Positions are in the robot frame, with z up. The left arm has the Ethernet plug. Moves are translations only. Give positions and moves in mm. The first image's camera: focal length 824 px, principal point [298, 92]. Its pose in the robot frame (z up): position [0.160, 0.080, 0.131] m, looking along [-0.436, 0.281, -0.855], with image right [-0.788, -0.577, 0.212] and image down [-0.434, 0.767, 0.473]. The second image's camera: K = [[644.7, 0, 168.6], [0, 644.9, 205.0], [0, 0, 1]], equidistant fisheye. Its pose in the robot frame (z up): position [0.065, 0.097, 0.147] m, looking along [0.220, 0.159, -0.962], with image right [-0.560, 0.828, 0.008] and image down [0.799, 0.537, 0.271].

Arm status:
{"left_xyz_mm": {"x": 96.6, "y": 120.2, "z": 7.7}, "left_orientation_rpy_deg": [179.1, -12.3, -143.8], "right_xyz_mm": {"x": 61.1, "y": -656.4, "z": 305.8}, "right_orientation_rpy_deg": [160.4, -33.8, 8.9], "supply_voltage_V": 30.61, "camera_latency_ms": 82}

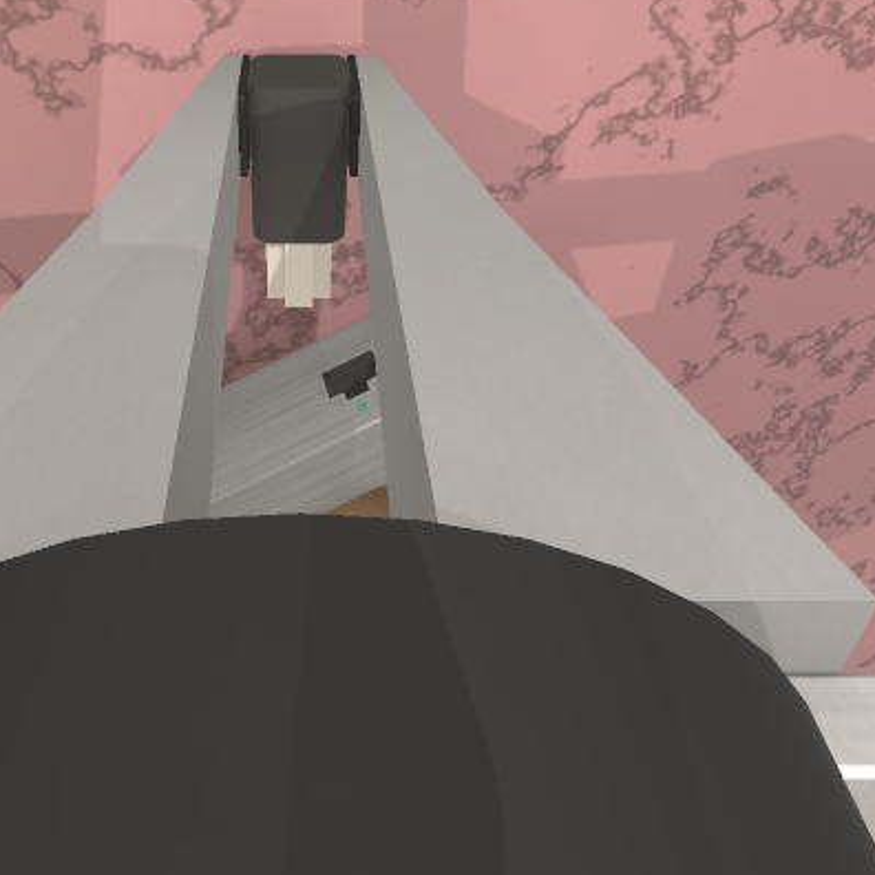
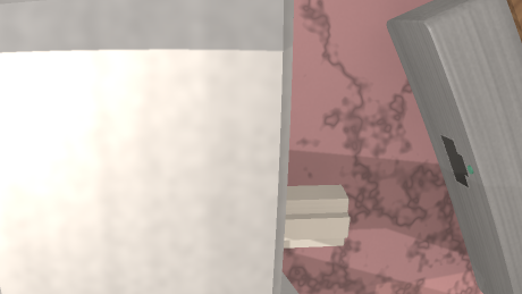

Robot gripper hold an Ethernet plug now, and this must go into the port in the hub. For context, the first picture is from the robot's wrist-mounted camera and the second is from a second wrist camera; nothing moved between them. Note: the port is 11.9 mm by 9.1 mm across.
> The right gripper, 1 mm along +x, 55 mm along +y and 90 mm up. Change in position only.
{"x": 1.0, "y": 55.0, "z": 90.0}
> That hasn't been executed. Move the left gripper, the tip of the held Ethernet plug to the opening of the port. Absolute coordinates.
{"x": 71.8, "y": 135.0, "z": 6.9}
